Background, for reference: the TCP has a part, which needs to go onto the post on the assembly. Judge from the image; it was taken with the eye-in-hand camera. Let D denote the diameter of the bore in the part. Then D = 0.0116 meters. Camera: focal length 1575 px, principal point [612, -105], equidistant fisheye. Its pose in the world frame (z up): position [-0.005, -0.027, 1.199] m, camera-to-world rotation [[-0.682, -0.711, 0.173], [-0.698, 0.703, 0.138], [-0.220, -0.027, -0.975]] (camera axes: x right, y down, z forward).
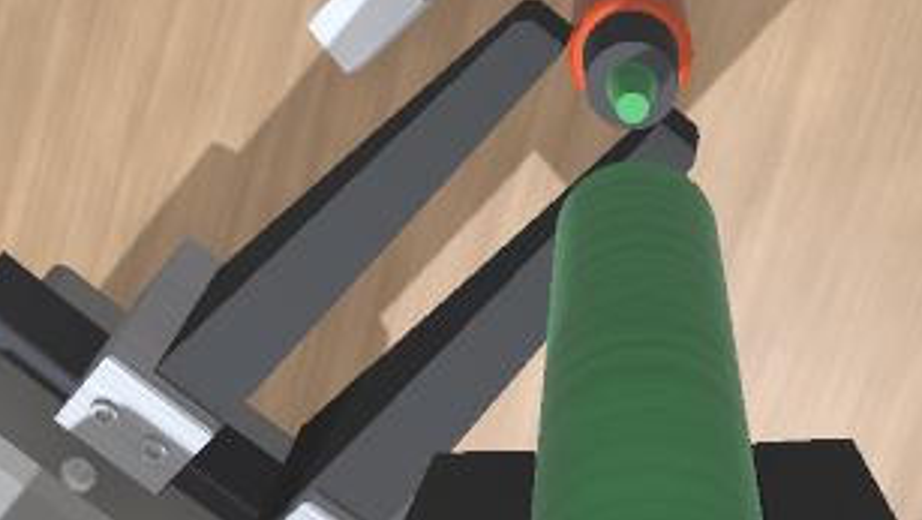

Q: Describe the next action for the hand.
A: Shift the part 2.0 mm nearer to the camera. Then slide it straight on.

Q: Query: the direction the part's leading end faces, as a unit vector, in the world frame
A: [0.30, 0.00, -0.95]

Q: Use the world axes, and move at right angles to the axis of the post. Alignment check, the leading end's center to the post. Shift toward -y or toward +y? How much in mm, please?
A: -y, 1.4 mm

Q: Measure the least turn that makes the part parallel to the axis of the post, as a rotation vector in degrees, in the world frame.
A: [0, 0, 0]

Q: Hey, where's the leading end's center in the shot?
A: [636, 234]

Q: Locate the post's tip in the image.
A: [632, 107]

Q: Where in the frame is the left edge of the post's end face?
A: [616, 108]

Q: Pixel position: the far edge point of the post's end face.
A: [633, 122]

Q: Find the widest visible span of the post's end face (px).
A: 32 px

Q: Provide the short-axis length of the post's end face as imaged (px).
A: 30 px

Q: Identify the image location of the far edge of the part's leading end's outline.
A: [639, 305]

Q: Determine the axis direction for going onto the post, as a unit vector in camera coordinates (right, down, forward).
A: [0.00, -0.19, 0.98]

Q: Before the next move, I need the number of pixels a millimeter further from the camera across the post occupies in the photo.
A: 9.2

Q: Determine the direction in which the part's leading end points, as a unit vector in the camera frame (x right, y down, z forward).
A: [0.00, -0.19, 0.98]

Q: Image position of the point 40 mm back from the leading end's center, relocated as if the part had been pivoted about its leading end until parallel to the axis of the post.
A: [645, 482]
